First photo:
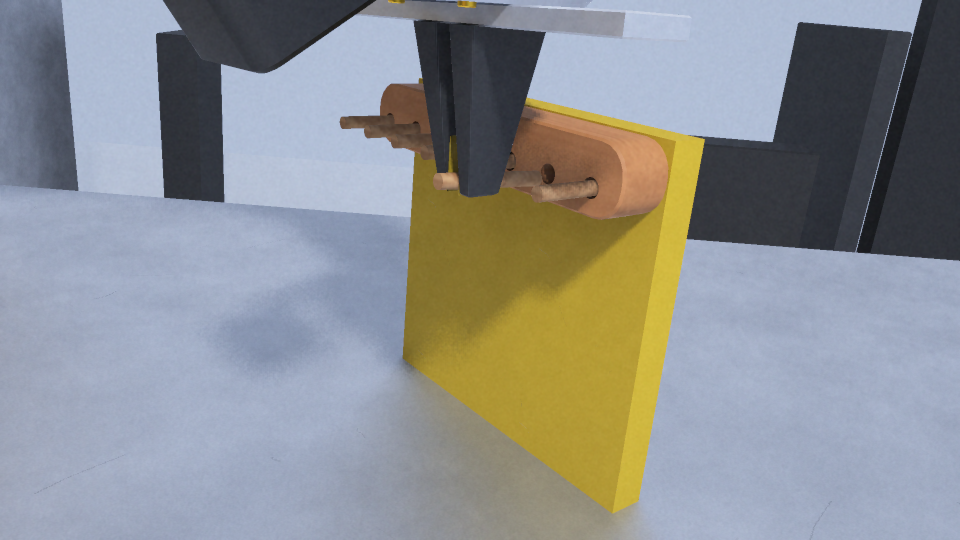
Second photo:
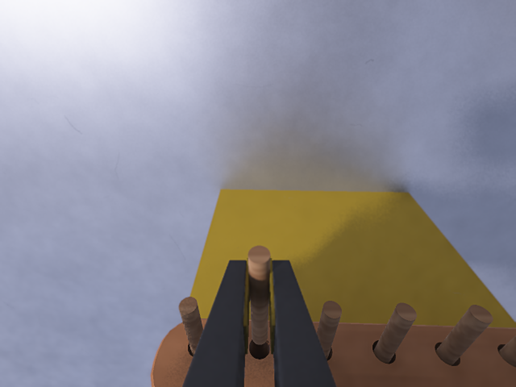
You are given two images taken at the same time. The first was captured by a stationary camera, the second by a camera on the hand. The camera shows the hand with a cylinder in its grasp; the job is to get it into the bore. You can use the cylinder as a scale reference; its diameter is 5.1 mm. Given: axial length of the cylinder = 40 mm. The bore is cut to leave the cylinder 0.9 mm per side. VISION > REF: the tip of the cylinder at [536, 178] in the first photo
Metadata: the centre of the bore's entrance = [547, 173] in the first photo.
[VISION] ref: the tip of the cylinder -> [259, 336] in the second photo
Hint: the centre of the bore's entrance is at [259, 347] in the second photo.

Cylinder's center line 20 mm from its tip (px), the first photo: [489, 179]
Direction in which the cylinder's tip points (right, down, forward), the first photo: [0.78, -0.10, 0.62]
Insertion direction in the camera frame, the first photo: [0.79, -0.14, 0.60]
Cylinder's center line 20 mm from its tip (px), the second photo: [259, 302]
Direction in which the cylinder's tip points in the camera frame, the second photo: [0.00, 0.81, 0.58]
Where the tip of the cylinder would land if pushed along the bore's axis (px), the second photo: [259, 343]
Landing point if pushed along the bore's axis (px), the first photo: [547, 177]
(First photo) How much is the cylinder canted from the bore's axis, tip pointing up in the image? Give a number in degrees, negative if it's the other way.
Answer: -3
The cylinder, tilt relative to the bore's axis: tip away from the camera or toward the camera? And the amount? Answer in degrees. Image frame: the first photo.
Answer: Away, 1°
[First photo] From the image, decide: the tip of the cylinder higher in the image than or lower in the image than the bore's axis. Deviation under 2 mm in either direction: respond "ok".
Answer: ok
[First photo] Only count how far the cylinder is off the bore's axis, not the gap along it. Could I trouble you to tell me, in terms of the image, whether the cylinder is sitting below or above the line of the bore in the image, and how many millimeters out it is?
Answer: Below, 1 mm
